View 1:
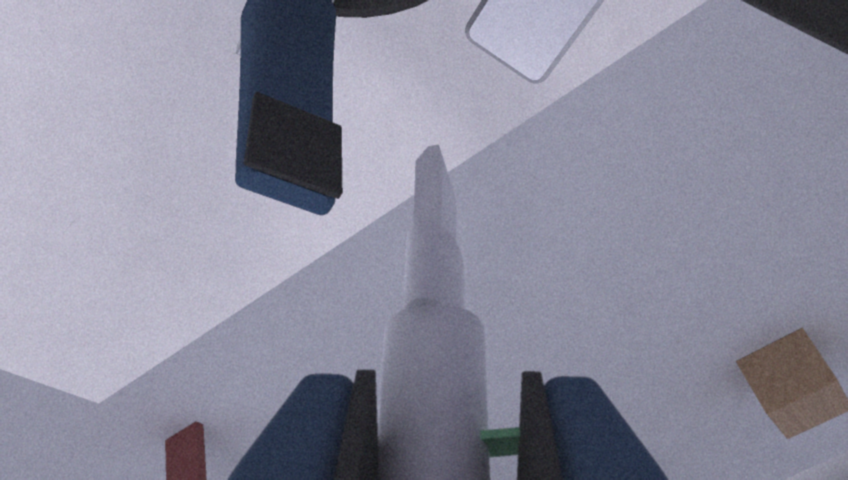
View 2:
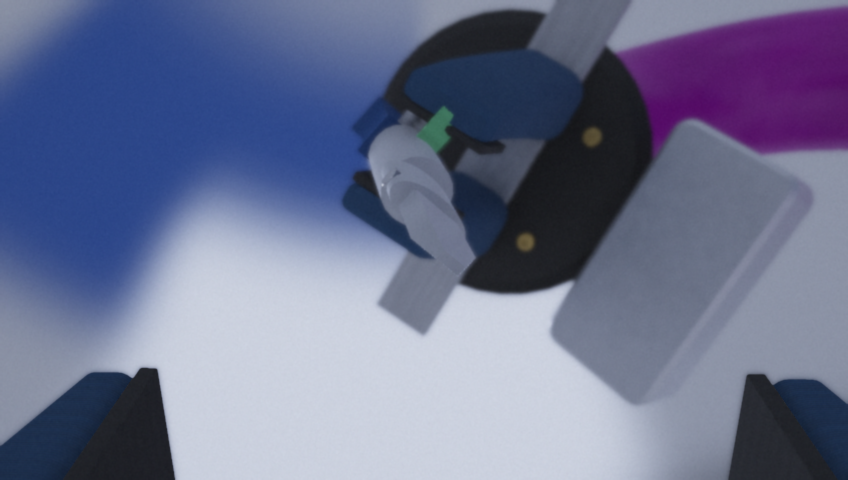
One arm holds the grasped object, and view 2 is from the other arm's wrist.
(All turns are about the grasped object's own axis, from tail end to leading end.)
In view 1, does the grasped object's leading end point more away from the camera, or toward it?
Away
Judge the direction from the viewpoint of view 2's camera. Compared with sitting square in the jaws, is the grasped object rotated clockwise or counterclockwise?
Clockwise
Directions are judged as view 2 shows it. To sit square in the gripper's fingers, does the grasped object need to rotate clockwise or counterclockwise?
Counterclockwise
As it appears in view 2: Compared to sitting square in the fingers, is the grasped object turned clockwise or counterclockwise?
Clockwise
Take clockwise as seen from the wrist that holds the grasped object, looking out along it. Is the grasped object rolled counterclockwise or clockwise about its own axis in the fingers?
Counterclockwise
